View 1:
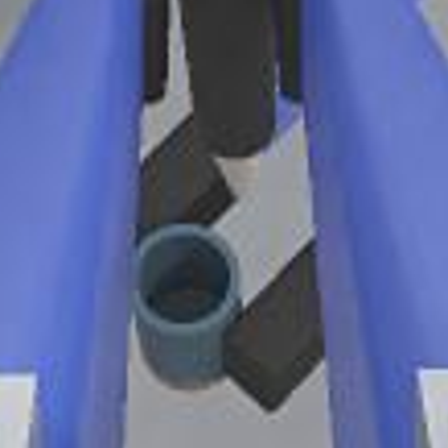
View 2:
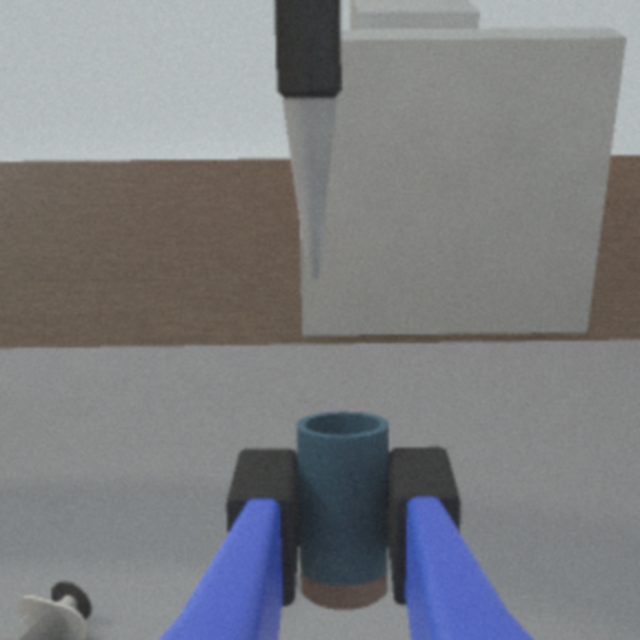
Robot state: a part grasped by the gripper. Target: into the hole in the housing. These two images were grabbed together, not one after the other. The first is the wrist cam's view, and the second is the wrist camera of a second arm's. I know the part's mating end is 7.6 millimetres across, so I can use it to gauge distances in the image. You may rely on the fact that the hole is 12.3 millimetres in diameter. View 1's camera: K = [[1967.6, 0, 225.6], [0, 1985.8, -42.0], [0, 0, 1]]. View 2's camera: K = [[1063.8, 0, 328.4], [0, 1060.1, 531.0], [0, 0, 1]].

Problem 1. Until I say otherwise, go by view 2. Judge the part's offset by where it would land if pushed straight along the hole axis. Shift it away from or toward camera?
Away
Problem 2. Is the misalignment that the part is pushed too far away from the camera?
No
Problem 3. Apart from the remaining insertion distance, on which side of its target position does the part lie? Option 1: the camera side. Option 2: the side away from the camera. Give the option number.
1
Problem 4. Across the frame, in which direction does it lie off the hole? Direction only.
left
